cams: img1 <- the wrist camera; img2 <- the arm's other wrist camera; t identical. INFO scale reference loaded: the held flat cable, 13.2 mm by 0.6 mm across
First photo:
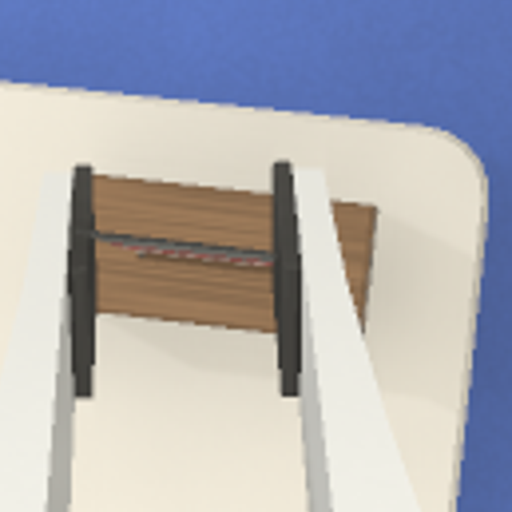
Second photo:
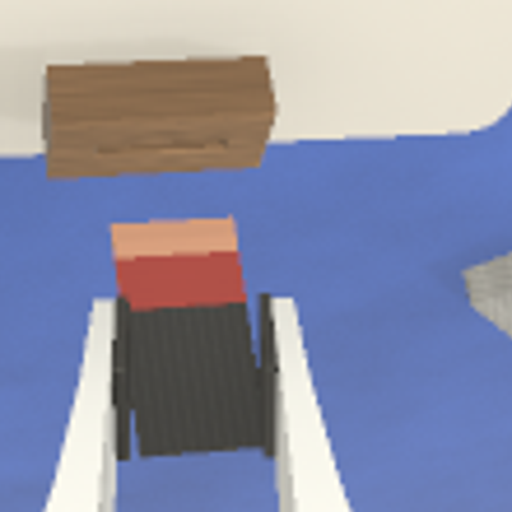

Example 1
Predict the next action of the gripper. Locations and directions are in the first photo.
It's lined up and straight, so guide it straight in.
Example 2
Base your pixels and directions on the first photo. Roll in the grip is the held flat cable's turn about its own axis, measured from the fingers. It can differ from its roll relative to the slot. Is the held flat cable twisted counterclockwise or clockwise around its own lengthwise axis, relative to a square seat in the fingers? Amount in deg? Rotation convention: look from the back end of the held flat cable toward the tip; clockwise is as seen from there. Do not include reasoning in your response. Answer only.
7.8° clockwise
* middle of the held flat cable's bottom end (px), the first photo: (210, 256)
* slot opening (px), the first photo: (222, 257)
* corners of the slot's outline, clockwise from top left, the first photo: (140, 238), (308, 258), (306, 276), (138, 257)
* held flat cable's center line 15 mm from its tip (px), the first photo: (189, 248)
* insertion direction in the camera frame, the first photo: [0.15, 0.08, 0.98]
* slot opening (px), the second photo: (160, 148)
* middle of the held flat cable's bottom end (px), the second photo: (171, 222)
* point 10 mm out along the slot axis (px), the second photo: (172, 229)
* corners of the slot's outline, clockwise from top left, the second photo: (96, 148), (225, 141), (223, 149), (95, 156)
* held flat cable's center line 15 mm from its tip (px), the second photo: (190, 351)
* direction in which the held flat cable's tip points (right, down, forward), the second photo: [-0.12, -0.90, 0.43]
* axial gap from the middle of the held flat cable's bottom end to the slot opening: 9.2 mm
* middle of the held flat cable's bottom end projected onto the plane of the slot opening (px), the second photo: (161, 148)
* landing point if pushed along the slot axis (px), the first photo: (222, 259)
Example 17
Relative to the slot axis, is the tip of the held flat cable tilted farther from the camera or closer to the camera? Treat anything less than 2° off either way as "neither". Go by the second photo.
neither
